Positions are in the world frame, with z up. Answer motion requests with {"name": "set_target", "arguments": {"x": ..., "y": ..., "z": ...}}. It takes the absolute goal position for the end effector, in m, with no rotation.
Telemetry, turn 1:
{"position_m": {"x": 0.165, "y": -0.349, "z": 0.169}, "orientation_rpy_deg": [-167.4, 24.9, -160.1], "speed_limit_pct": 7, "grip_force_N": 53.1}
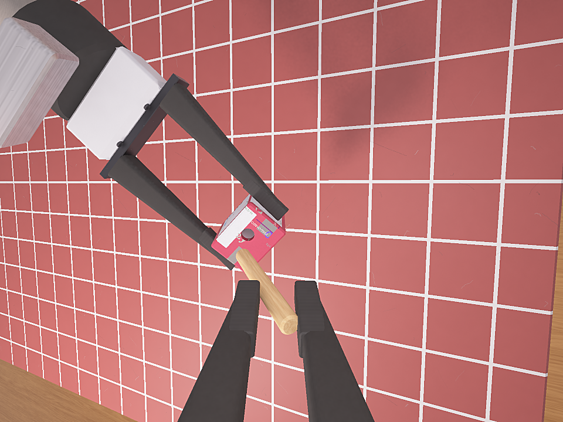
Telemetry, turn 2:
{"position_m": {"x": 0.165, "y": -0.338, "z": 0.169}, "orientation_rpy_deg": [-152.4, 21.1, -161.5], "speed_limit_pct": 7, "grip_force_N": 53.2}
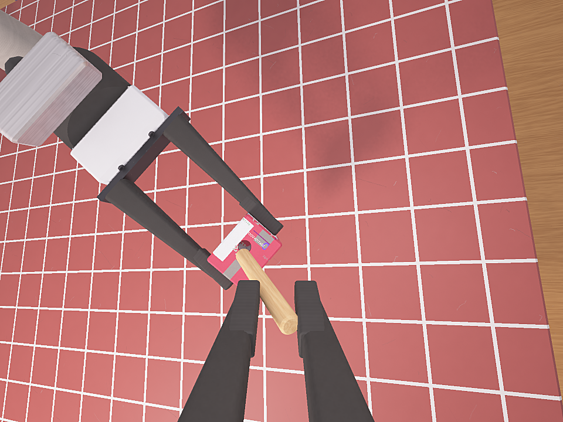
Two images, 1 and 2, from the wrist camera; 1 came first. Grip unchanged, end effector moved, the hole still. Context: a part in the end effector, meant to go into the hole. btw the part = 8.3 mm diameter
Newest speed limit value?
7%
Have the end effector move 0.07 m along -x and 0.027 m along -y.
{"name": "set_target", "arguments": {"x": 0.095, "y": -0.365, "z": 0.169}}
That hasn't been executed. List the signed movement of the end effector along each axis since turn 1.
{"x": 0.000, "y": 0.011, "z": 0.000}
